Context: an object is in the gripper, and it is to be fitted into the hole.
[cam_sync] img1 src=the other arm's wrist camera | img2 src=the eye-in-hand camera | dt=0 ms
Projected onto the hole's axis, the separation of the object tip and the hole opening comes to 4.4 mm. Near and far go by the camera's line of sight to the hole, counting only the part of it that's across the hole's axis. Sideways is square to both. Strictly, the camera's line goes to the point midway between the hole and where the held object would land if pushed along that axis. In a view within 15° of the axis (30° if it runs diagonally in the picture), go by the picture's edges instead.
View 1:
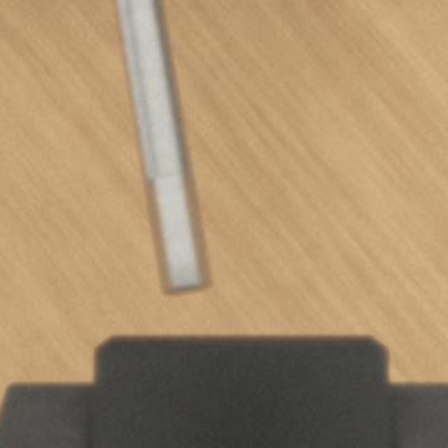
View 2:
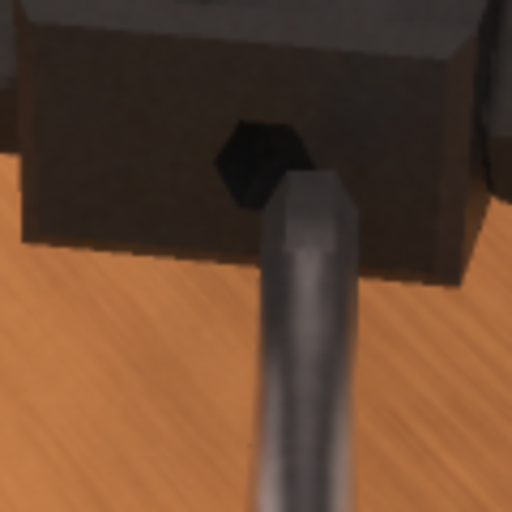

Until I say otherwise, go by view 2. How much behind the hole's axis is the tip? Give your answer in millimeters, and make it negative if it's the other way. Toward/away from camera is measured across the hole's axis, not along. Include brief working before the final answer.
View 2: tip at (310,207), hole at (265,167)
View 1: tip at (188,291), hole at (223,342)
Let g be the gap along the axis, d the offset away from view 2's camera, and s the offset to the right in view 2
s ≈ 2.8 mm
In view 2 it looks 0.7 mm out along the axis: 0.44 g + 0.9 d - 0.02 s = 0.7
In view 1 it looks 4.4 mm out along the axis: 1.0 g - 0.09 d - 0.04 s = 4.4
Solving: g = 4.4 mm, d = -1.3 mm
So: -1.3
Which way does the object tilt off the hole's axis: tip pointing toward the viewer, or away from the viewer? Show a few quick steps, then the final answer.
Tip at (310,207)
20 mm back along its center line: (305,394)
If it were straight, that would be at (223,404)
The difference has a component of 41.3 px toward the viewer
At about 20.77 px/mm, that's 41.3 / 20.77 = 2.0 mm
Its rear end leans asin(2.0 / 20) = 6° that way, so its tip points away from the viewer
So: Away
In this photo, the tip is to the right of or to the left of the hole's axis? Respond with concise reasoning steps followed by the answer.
Tip at (310,207), hole at (265,167)
Gap along the axis ≈ 4.4 mm
Pushed straight in, it lands at (327,169)
Its miss has a component of 57.1 px to the right
Scale that way ≈ 20.57 px/mm
Offset = 57.1 / 20.57 = 2.8 mm
So: Right
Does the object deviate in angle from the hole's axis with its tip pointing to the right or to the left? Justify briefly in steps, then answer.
Tip at (310,207)
20 mm back along its center line: (305,394)
If it were straight, that would be at (223,404)
The difference has a component of 69.6 px to the right
At about 23.61 px/mm, that's 69.6 / 23.61 = 2.9 mm
Its rear end leans asin(2.9 / 20) = 8° that way, so its tip points to the left
So: Left
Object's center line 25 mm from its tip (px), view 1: (141,18)
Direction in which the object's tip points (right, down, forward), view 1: [0.17, 0.98, -0.11]
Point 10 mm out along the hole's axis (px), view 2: (223,256)
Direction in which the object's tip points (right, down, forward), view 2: [0.03, -0.61, 0.79]
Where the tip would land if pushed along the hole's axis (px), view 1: (187,342)
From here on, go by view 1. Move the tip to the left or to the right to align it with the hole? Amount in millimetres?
Right, 3.1 mm
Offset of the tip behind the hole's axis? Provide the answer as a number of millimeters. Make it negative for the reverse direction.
-0.1
